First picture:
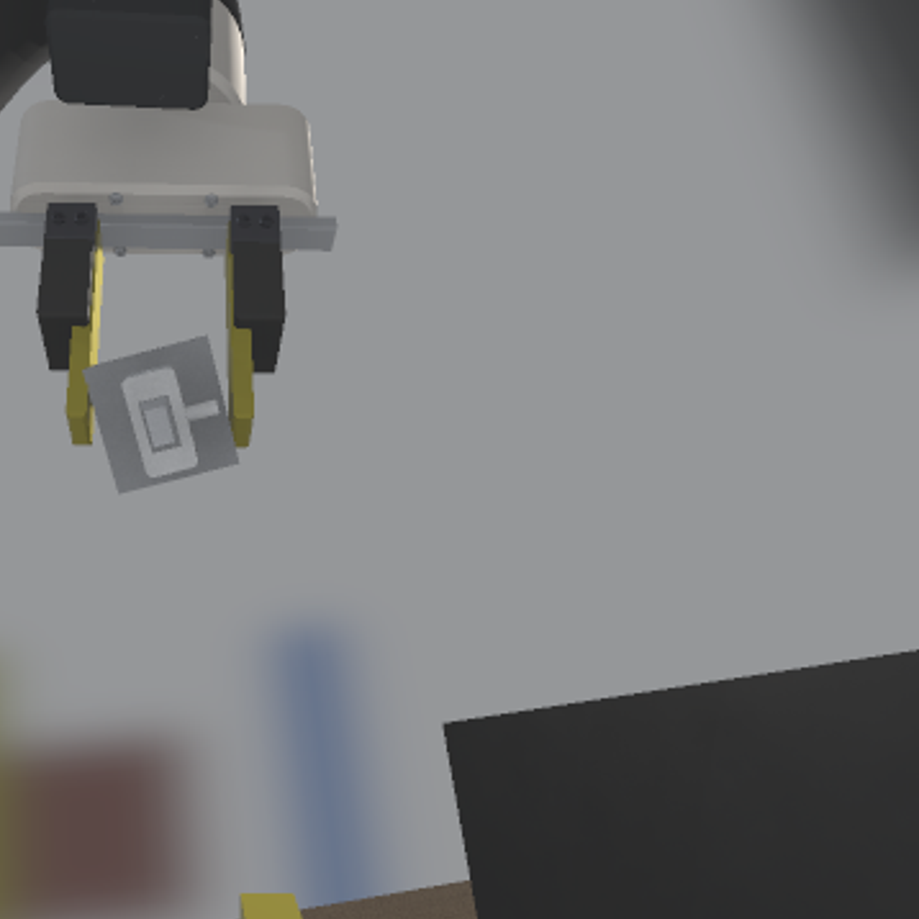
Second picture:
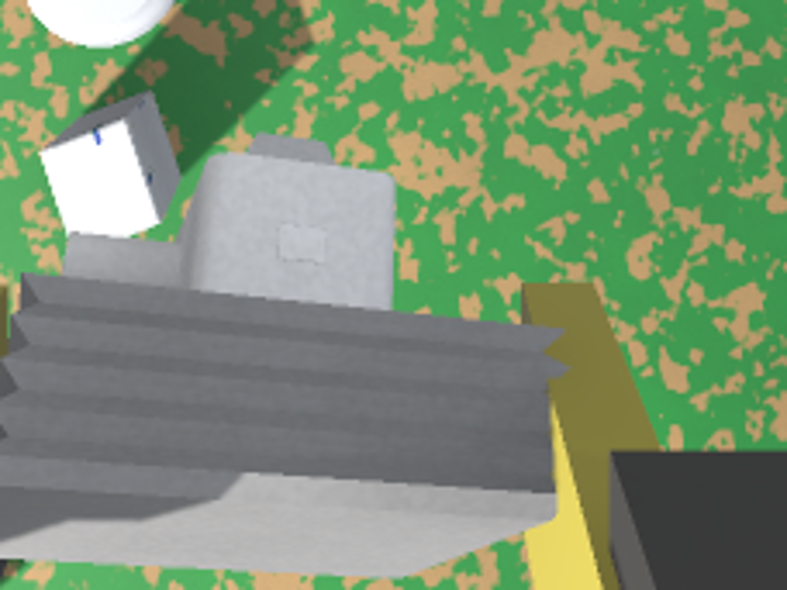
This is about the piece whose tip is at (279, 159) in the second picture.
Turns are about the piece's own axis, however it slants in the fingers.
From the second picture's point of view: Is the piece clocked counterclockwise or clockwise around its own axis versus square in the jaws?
Clockwise
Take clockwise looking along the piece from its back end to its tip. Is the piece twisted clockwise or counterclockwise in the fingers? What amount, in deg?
Clockwise, 15°
